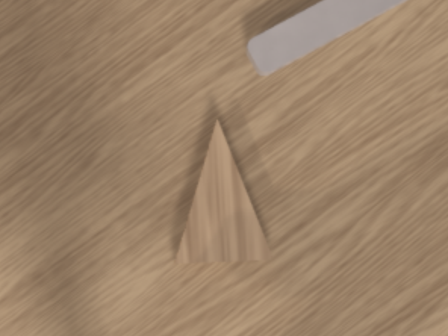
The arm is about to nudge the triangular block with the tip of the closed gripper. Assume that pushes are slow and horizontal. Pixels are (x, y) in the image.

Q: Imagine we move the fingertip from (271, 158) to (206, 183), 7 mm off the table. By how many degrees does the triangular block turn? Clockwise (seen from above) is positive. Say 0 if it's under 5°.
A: -32
